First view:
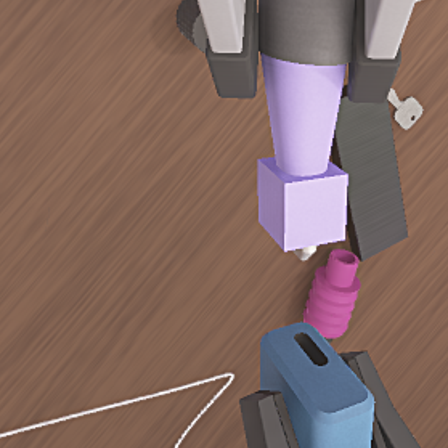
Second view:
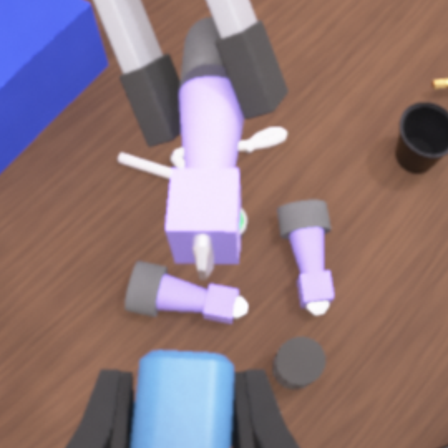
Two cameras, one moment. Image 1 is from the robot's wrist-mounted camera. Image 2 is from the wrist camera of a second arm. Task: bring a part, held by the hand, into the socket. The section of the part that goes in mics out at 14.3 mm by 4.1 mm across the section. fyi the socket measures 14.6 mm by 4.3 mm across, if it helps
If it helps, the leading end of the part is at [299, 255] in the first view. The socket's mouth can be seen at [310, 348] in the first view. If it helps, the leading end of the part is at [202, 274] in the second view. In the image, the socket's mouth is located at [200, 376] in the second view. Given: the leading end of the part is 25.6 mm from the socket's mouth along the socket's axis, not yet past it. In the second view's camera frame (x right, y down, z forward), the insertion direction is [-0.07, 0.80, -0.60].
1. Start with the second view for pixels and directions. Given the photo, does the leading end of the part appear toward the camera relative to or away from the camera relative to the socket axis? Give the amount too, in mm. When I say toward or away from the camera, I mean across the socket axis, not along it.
away, 5.5 mm
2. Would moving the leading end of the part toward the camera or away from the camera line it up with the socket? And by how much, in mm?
toward, 5.5 mm
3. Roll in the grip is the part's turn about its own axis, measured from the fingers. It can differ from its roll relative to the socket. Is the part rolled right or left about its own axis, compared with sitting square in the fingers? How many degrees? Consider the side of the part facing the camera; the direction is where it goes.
right, 24 degrees
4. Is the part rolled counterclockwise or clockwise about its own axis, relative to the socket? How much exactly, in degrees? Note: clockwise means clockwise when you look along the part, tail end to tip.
clockwise, 4 degrees
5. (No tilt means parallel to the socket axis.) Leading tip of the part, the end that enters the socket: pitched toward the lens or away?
Toward the lens
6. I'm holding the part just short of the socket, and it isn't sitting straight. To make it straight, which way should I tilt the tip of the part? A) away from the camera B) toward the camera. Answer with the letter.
A
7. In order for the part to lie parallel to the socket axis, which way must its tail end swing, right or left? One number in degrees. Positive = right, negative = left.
0
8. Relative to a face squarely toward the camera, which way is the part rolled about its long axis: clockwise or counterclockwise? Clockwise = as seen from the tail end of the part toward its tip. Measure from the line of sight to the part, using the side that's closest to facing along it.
clockwise
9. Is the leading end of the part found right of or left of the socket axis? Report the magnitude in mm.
left, 1.2 mm
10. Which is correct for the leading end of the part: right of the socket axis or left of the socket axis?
left
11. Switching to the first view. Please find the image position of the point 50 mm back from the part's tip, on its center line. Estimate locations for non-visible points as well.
[303, 64]
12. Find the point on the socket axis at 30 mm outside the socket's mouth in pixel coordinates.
[315, 248]
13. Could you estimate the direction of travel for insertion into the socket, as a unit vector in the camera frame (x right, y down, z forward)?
[-0.04, 0.95, 0.31]
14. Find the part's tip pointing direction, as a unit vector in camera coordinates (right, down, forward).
[-0.02, 0.96, 0.28]
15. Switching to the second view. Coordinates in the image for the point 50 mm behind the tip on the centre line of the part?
[212, 110]
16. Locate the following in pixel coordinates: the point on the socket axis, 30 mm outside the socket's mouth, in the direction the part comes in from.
[208, 249]
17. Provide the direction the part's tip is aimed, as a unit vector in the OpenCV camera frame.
[-0.08, 0.78, -0.62]
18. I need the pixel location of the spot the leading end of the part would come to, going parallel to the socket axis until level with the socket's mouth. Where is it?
[195, 380]
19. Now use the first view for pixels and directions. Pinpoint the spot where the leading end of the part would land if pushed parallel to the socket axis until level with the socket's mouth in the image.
[296, 338]
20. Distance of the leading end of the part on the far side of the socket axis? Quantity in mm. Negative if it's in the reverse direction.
+4.1
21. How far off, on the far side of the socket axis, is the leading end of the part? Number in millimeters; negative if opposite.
+4.1
